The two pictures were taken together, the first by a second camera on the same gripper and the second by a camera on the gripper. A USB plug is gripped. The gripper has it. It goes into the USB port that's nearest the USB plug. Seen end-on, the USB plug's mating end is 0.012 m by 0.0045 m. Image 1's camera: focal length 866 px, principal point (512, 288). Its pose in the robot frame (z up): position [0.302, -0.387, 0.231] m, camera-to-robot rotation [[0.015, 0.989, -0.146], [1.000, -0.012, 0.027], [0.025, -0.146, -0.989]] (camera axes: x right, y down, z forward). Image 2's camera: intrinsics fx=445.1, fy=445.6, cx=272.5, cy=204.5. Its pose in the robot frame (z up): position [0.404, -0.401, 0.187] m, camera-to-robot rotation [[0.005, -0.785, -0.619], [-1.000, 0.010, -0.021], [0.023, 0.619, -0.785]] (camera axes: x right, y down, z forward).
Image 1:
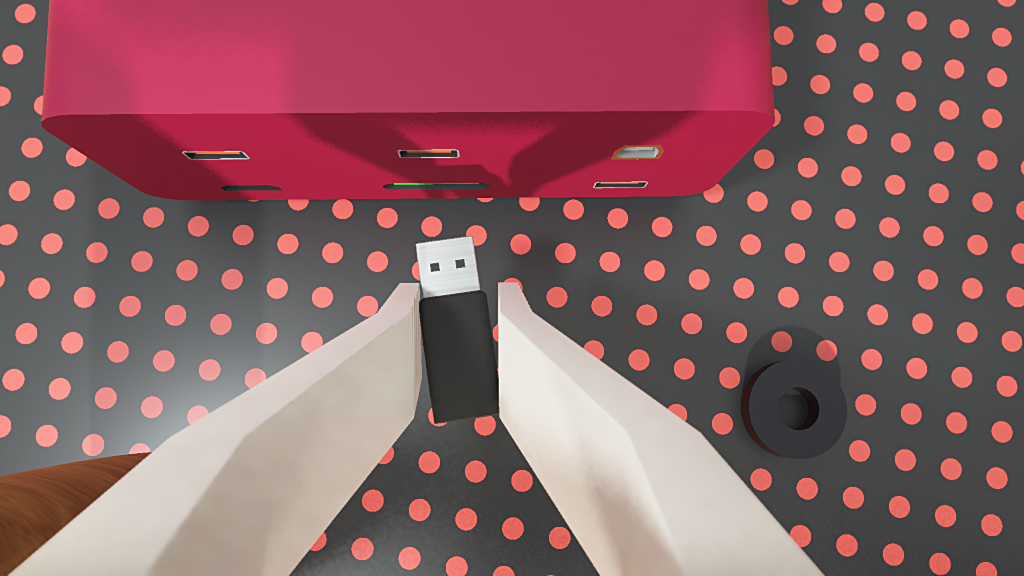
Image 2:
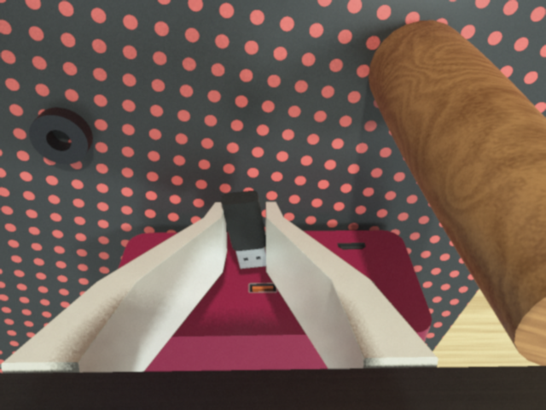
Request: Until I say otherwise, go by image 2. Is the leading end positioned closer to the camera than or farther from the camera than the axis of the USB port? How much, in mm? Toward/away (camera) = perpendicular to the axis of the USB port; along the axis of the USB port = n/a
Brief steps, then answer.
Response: Image 2: leading end at (254, 263), USB port at (262, 287)
Image 1: leading end at (444, 241), USB port at (428, 153)
Let g be the gap along the axis, d the offset away from image 2's camera, and s the offset to the right in image 2
s ≈ -3.7 mm
In image 2 it looks 10.3 mm out along the axis: 0.66 g + 0.75 d + 0.01 s = 10.3
In image 1 it looks 18.2 mm out along the axis: 0.96 g + 0.29 d + 0.03 s = 18.2
Solving: g = 20.3 mm, d = -4.1 mm
Answer: closer, 4.1 mm
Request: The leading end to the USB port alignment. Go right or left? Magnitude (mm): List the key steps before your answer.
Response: Leading end at (254, 263), USB port at (262, 287)
Gap along the axis ≈ 20.5 mm
Pushed straight in, it lands at (255, 294)
Its miss has a component of 7.9 px left
Scale that way ≈ 2.16 px/mm
Offset = 7.9 / 2.16 = 3.7 mm
Answer: right, 3.7 mm
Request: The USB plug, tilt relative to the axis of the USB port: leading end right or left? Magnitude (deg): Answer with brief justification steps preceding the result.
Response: Leading end at (254, 263)
30 mm back along its center line: (242, 211)
If it were straight, that would be at (252, 209)
The difference has a component of 10.1 px left
At about 2.58 px/mm, that's 10.1 / 2.58 = 3.9 mm
Its rear end leans asin(3.9 / 30) = 7° that way, so its leading end points right
Answer: right, 7°
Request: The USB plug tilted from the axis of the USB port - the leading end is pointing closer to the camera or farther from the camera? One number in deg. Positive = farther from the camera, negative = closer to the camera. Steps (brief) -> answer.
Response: Leading end at (254, 263)
30 mm back along its center line: (242, 211)
If it were straight, that would be at (252, 209)
The difference has a component of 1.9 px closer to the camera
At about 1.62 px/mm, that's 1.9 / 1.62 = 1.2 mm
Its rear end leans asin(1.2 / 30) = 2° that way, so its leading end points farther from the camera
Answer: +2
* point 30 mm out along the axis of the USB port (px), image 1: (429, 289)
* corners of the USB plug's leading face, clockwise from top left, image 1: (415, 242), (472, 235), (473, 240), (417, 247)
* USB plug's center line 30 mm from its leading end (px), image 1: (463, 382)
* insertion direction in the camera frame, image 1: [-0.02, -0.99, 0.15]
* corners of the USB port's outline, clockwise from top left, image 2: (249, 283), (276, 283), (276, 291), (249, 292)
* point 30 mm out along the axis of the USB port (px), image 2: (262, 240)
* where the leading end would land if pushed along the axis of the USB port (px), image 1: (444, 147)
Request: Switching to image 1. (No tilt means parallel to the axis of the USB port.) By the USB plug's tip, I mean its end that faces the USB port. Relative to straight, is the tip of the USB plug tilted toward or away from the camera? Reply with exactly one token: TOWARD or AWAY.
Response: AWAY
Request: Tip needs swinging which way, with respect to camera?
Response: Toward the camera.
